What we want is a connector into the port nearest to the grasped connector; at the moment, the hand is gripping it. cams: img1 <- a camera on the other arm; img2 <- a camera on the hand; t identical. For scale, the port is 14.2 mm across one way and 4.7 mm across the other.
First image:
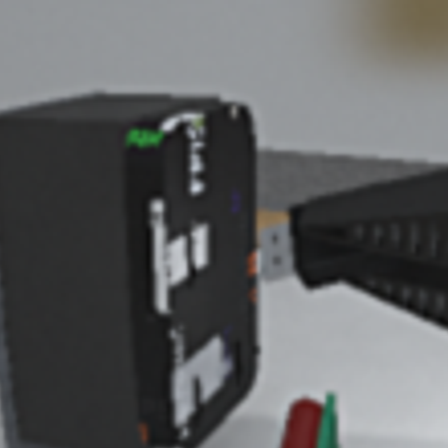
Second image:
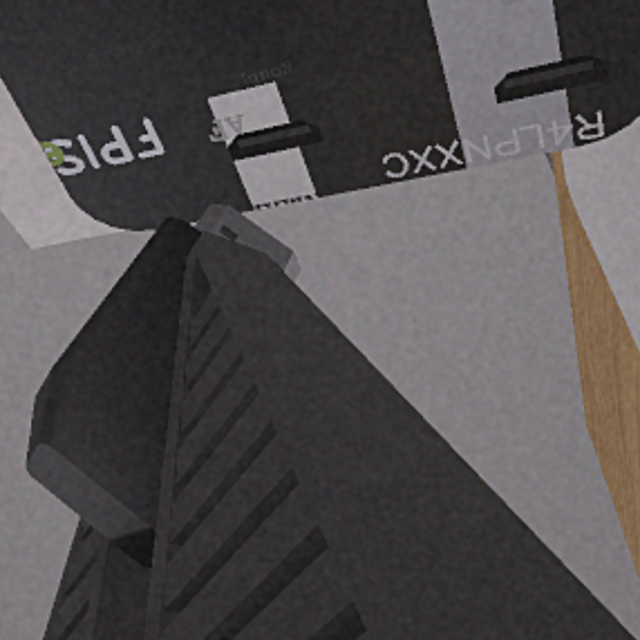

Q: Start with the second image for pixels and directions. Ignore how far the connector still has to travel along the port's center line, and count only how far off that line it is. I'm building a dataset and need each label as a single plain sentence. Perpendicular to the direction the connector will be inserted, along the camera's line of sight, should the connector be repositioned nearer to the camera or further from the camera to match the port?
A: It should be repositioned nearer to the camera.
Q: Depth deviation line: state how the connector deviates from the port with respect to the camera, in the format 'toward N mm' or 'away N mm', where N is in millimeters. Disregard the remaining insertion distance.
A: away 0.7 mm
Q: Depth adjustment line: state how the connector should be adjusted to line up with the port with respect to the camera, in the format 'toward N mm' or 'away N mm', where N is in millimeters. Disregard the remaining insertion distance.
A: toward 0.7 mm
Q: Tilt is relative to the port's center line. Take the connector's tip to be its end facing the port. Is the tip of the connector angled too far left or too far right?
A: Too far right
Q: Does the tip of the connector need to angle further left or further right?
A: Further left
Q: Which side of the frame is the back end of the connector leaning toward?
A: Left
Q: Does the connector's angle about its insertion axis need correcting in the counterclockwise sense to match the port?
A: Yes.
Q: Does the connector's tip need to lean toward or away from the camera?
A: It needs to lean toward the camera.
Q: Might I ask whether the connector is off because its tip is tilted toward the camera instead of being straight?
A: No
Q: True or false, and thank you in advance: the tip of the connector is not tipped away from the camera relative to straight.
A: False
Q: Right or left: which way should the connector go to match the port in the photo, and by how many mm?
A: Right, 2.1 mm
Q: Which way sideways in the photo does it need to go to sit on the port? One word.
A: right
